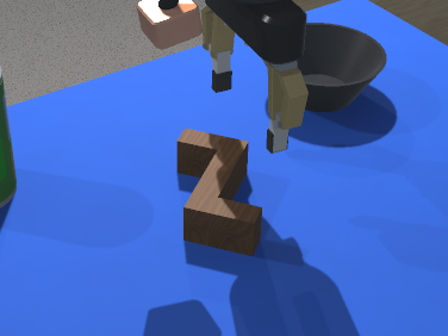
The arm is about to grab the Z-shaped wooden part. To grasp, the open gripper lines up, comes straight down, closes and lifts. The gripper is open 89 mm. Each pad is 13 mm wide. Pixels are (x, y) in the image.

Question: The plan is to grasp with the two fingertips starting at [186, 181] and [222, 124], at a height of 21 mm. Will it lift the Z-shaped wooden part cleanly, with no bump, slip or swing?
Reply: Yes.
